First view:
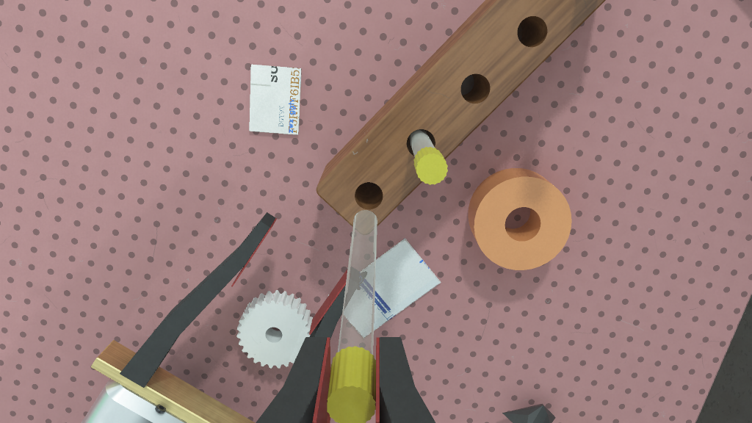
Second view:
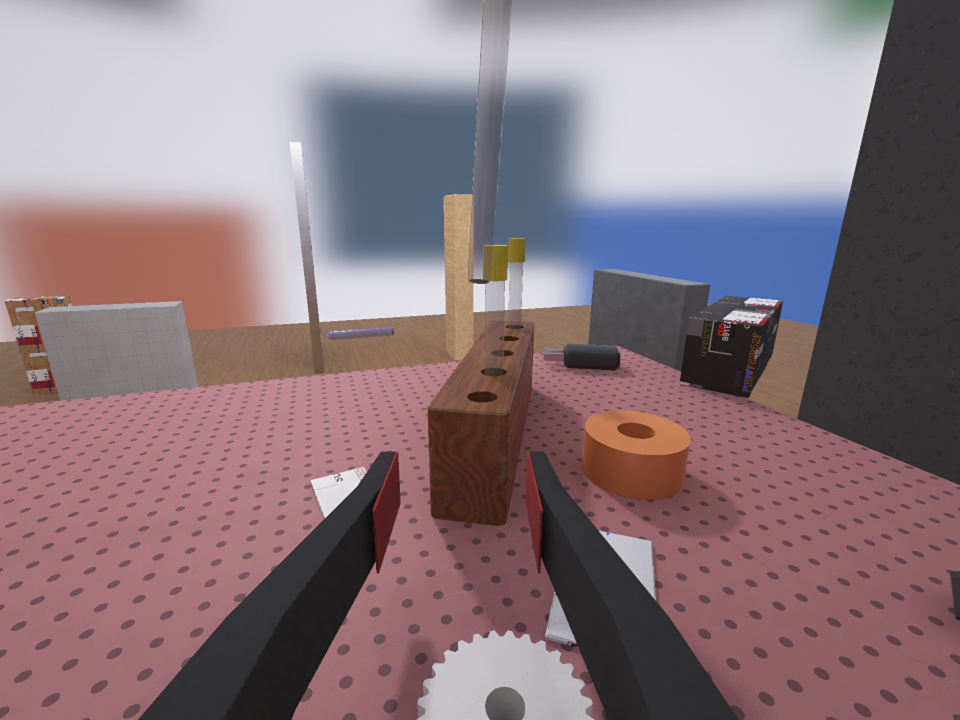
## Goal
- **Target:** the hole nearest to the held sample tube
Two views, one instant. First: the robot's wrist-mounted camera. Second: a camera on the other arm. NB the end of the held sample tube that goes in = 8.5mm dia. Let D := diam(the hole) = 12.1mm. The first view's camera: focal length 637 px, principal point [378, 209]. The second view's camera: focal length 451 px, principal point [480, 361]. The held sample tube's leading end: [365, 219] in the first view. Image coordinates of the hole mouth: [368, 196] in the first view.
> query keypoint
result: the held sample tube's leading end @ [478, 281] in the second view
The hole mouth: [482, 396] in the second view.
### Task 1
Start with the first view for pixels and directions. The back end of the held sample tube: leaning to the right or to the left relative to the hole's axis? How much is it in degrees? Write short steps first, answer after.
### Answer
Leading end at [365, 219]
50 mm back along its center line: [360, 287]
If it were straight, that would be at [362, 267]
The difference has a component of 2.0 px to the left
At about 3.5 px/mm, that's 2.0 / 3.5 = 0.6 mm
Its back end leans asin(0.6 / 50) = 1° that way, so its leading end points to the right
Answer: Left, 1°

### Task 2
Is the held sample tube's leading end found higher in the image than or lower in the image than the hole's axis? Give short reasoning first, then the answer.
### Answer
Leading end at [365, 219], hole at [368, 196]
Gap along the axis ≈ 45.0 mm
Pushed straight in, it lands at [367, 191]
Its miss has a component of 4.2 px toward the top of the picture
Scale that way ≈ 2.27 px/mm
Offset = 4.2 / 2.27 = 1.9 mm
Answer: Higher

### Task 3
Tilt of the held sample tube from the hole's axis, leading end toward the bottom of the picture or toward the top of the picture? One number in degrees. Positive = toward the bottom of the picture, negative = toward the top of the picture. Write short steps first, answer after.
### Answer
Leading end at [365, 219]
50 mm back along its center line: [360, 287]
If it were straight, that would be at [362, 267]
The difference has a component of 21.0 px toward the bottom of the picture
At about 3.29 px/mm, that's 21.0 / 3.29 = 6.4 mm
Its back end leans asin(6.4 / 50) = 7° that way, so its leading end points toward the top of the picture
Answer: -7
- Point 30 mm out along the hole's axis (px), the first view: [367, 214]
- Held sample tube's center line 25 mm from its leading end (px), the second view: [483, 210]
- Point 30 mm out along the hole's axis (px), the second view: [482, 322]
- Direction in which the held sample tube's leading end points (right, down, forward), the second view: [-0.07, 0.91, 0.40]
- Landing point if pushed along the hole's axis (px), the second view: [478, 395]

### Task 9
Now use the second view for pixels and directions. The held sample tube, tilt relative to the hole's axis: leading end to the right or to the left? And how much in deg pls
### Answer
Left, 4°

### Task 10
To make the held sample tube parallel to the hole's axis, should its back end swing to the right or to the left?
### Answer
Left
